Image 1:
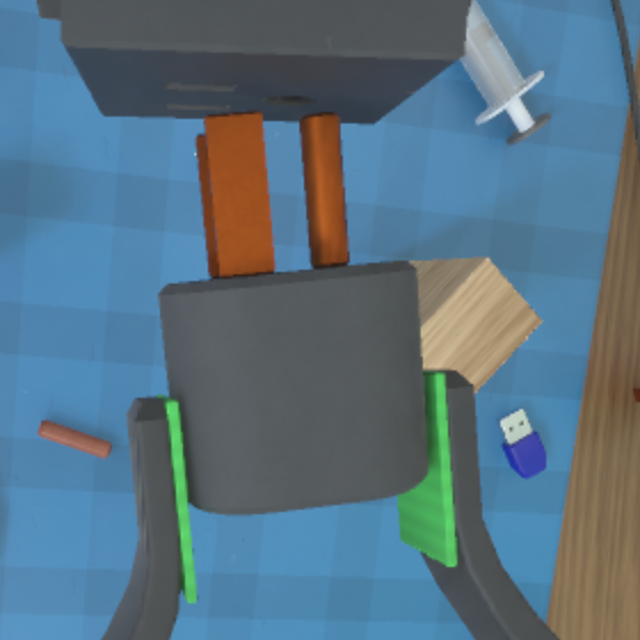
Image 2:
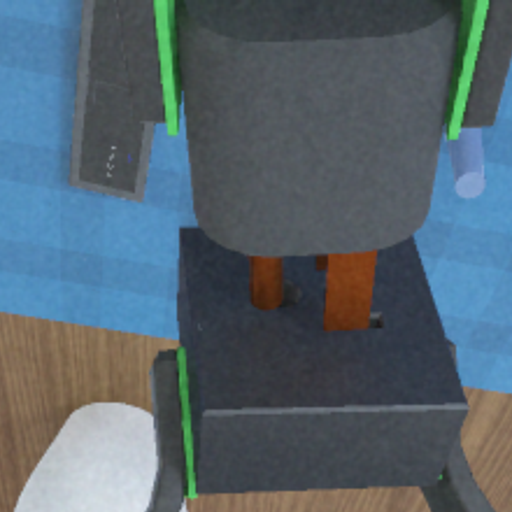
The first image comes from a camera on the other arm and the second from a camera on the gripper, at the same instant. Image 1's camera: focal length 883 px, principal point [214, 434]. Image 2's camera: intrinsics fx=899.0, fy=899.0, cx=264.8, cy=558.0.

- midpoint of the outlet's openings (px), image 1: [241, 99]
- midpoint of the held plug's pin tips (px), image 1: [269, 119]
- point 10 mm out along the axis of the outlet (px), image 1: [238, 184]
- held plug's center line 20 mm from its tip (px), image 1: [284, 292]
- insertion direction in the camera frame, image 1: [0.02, -0.98, -0.18]
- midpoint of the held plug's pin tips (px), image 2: [306, 299]
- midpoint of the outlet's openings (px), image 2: [317, 292]
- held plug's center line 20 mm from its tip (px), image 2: [309, 180]
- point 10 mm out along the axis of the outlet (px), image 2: [328, 237]
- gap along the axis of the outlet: 3.0 mm
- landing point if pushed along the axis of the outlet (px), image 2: [303, 314]
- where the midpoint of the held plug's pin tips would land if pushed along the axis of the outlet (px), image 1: [270, 92]
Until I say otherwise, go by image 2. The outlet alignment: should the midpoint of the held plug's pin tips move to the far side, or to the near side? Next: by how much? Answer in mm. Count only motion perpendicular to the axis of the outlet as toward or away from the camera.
5.6 mm to the far side
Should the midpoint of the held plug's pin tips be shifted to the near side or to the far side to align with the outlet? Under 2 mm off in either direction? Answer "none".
far side
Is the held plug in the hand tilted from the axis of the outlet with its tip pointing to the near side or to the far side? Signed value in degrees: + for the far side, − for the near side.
2
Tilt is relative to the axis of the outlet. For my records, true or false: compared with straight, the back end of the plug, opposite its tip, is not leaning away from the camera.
True
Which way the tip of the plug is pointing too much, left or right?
It points too much to the right.
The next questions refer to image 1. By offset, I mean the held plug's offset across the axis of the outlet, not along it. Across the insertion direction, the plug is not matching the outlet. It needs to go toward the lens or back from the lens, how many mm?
Back from the lens, 4.7 mm.
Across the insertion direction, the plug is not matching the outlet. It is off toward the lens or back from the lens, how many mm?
Toward the lens, 4.7 mm.
